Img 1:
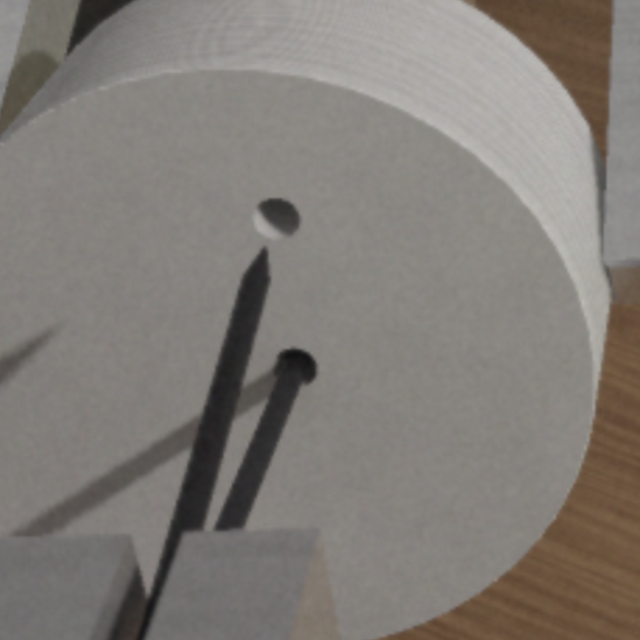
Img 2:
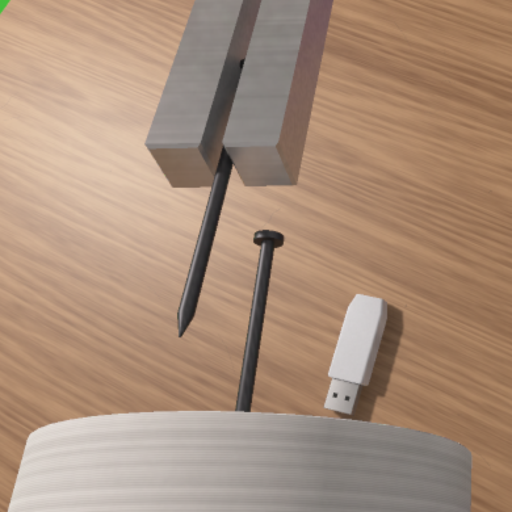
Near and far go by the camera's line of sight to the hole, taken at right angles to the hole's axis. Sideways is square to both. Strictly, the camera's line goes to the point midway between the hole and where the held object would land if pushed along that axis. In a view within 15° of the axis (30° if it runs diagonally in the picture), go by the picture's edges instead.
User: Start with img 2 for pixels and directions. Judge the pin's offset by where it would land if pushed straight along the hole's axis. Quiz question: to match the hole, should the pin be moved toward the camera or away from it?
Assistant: Away from it

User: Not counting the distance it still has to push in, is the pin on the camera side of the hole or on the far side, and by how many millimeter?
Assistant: On the camera side, 3 mm.

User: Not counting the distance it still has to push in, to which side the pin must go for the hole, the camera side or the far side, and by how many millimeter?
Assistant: To the far side, 3 mm.

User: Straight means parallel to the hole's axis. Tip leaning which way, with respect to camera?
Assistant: Toward the camera.

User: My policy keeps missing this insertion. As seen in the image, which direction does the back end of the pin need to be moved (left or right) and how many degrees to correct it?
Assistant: Left, 3 degrees

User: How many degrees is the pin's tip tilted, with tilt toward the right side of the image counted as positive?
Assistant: -3°

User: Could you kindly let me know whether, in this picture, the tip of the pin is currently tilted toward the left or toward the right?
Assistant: The tip is tilted toward the left.

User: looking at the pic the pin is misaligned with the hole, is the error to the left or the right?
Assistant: to the left

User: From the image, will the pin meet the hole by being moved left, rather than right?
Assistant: No
